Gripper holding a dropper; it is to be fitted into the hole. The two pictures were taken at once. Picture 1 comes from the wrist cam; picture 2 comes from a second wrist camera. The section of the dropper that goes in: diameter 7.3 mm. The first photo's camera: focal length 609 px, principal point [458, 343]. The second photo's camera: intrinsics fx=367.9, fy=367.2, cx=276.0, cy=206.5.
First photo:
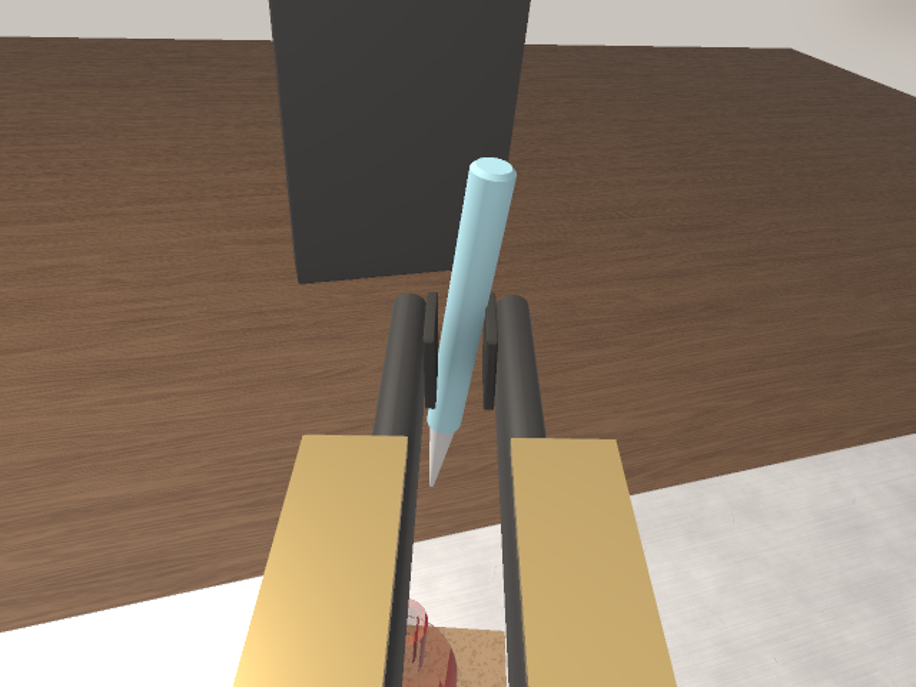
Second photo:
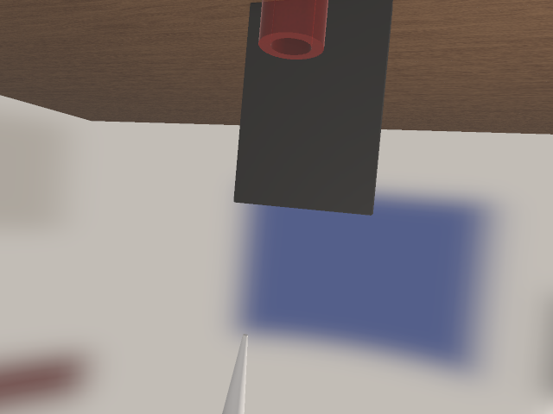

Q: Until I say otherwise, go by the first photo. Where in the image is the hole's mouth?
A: [403, 621]

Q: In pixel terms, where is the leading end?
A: [431, 484]

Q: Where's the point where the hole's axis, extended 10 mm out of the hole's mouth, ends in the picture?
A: [404, 608]

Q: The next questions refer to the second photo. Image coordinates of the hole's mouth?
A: [291, 47]

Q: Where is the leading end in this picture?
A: [245, 334]

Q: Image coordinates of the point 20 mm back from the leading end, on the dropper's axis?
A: [235, 402]

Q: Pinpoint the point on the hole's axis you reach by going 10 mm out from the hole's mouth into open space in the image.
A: [288, 82]

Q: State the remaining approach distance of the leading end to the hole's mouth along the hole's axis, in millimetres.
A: 84 mm

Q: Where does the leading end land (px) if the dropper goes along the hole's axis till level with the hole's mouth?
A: [270, 44]

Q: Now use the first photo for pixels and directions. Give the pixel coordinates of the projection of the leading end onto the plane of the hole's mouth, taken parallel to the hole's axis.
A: [419, 622]

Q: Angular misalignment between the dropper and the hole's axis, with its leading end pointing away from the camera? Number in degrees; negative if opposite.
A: 2.0

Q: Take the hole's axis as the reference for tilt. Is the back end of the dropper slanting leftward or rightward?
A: It slants rightward.

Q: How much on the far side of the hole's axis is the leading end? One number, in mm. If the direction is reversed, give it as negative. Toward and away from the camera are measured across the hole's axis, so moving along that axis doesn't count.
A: 0

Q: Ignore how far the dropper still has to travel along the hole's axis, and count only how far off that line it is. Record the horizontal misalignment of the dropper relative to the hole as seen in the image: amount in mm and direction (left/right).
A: 6 mm right

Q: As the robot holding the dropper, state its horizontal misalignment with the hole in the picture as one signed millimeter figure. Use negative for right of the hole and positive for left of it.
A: -6 mm
